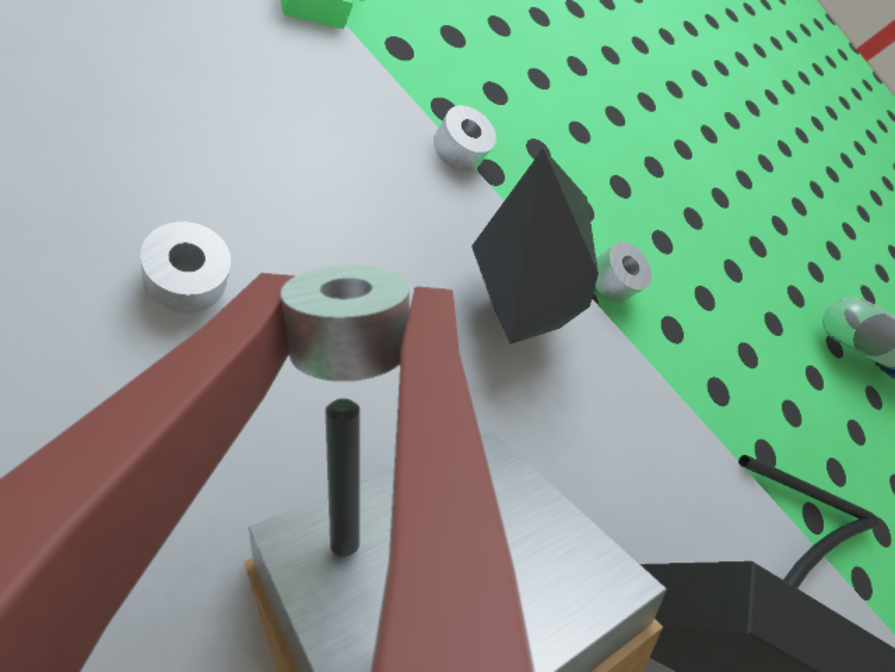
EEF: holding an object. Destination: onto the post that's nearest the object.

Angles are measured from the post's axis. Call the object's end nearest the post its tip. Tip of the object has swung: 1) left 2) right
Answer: 2
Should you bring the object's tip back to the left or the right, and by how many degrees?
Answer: The left, 3°
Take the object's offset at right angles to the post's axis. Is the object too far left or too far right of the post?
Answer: right
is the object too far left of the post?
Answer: no
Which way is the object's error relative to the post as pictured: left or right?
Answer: Right
